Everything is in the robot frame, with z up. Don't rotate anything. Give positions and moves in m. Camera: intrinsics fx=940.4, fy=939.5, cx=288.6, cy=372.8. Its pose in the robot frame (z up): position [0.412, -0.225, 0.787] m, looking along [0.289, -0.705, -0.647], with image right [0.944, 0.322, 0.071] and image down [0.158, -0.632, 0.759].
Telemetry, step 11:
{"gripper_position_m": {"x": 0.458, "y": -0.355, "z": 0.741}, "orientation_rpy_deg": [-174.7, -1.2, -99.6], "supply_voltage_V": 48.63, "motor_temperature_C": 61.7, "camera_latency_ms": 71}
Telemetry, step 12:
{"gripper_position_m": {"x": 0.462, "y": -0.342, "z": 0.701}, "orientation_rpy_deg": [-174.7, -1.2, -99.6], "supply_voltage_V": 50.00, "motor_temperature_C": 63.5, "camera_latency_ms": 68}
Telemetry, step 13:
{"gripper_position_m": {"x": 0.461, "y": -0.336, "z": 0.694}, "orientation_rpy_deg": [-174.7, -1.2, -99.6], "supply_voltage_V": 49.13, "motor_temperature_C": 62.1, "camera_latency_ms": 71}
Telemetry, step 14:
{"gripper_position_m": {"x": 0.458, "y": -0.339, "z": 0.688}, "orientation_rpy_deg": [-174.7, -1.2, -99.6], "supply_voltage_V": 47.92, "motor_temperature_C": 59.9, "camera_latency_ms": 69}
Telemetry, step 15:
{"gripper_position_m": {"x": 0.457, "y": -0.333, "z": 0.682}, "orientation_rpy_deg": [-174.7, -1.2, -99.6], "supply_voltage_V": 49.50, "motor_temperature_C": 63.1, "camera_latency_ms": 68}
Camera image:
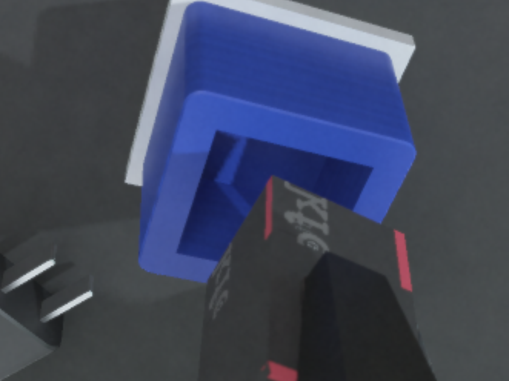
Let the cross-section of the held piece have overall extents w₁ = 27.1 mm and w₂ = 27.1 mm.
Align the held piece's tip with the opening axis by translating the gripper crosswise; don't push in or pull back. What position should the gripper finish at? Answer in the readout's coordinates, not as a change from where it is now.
{"x": 0.451, "y": -0.332, "z": 0.682}
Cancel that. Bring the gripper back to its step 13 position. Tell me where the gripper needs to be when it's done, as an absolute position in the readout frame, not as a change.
{"x": 0.461, "y": -0.336, "z": 0.694}
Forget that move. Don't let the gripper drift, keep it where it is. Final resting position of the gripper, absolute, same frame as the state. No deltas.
{"x": 0.457, "y": -0.333, "z": 0.682}
